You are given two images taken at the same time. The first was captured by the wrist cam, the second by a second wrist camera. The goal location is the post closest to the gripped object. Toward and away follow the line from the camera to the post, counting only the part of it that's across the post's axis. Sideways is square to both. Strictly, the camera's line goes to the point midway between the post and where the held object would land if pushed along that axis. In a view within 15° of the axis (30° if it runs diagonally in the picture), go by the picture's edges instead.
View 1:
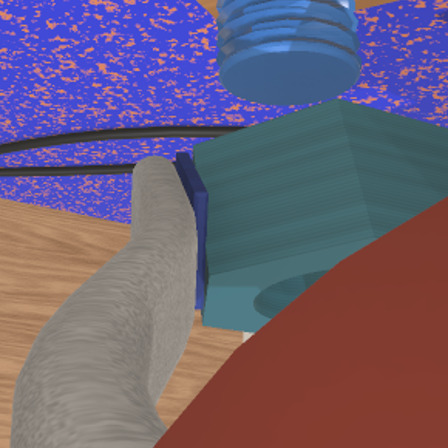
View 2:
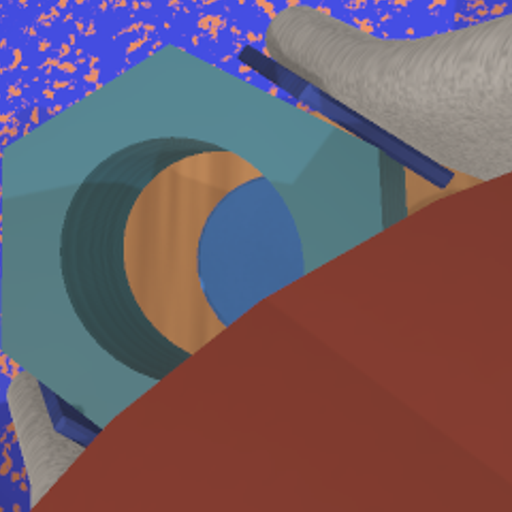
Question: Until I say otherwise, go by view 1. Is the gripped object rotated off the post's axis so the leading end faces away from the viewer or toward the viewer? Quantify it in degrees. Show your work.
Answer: If it were straight, the gripped object would be seen about 71° from end-on
It's seen about 64° from end-on
Its tail end leans 71 - 64 = 7° toward the viewer, so its leading end points away from the viewer
Answer: Away, 7°
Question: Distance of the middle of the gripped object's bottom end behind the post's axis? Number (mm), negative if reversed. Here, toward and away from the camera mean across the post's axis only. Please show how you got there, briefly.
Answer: View 1: leading end at [311, 171], post at [288, 80]
View 2: leading end at [225, 256], post at [284, 260]
Let g be the gap along the axis, d the offset away from view 1's camera, and s the offset to the right in view 1
s ≈ 2.8 mm
In view 1 it looks 14.8 mm out along the axis: 0.9 g + 0.43 d = 14.8
In view 2 it looks 5.6 mm out along the axis: 0.31 g + 0.94 d - 0.13 s = 5.6
Solving: g = 15.9 mm, d = 1.1 mm
Answer: 1.1
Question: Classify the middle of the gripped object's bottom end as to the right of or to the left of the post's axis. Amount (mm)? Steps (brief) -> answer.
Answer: Leading end at [311, 171], post at [288, 80]
Gap along the axis ≈ 15.8 mm
Pushed straight on, it lands at [305, 82]
Its miss has a component of 17.4 px to the right
Scale that way ≈ 6.18 px/mm
Offset = 17.4 / 6.18 = 2.8 mm
Answer: Right, 2.8 mm
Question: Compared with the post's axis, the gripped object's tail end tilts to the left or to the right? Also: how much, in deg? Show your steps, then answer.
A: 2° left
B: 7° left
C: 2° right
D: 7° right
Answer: Leading end at [311, 171]
10 mm back along its center line: [324, 230]
If it were straight, that would be at [315, 233]
The difference has a component of 9.2 px to the right
At about 6.89 px/mm, that's 9.2 / 6.89 = 1.3 mm
Its tail end leans asin(1.3 / 10) = 7° that way, so its leading end points to the left
Answer: D
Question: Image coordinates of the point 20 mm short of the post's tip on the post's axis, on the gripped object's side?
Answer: [294, 194]
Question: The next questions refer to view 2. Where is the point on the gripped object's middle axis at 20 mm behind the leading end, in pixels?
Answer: [175, 257]
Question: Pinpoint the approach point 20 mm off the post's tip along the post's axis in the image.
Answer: [232, 230]
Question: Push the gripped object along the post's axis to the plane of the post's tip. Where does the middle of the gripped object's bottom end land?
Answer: [267, 276]
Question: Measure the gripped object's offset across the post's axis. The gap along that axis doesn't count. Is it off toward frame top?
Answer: No
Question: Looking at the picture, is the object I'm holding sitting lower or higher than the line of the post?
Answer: lower
